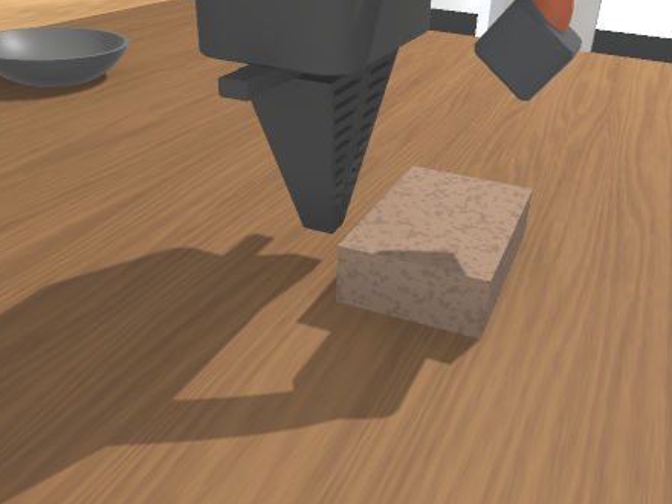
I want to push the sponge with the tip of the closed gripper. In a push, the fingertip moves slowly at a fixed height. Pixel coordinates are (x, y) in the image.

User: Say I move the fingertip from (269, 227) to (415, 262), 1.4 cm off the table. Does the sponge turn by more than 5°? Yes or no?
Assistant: Yes
